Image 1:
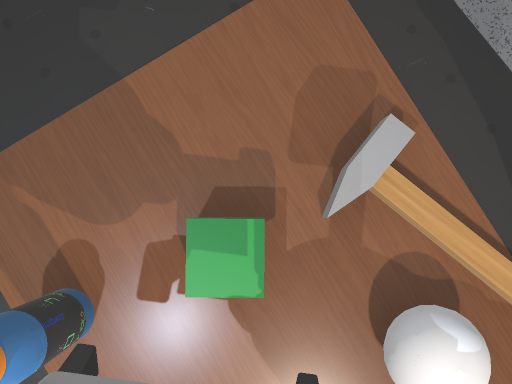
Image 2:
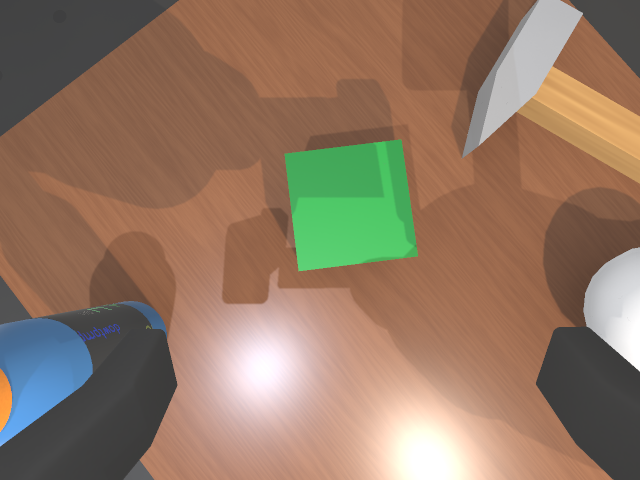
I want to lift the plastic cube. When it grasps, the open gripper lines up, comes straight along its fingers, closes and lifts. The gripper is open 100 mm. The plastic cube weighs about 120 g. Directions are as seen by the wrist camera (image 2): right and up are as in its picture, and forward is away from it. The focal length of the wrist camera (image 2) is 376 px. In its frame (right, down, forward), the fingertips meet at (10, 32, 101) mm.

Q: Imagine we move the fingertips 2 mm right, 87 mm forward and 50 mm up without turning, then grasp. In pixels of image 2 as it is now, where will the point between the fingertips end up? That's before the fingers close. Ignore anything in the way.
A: (344, 203)

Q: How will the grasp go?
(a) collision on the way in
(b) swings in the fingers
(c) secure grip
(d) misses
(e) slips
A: c

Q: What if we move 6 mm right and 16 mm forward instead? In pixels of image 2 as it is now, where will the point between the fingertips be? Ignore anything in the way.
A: (372, 343)

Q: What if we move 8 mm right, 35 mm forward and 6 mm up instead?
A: (369, 312)
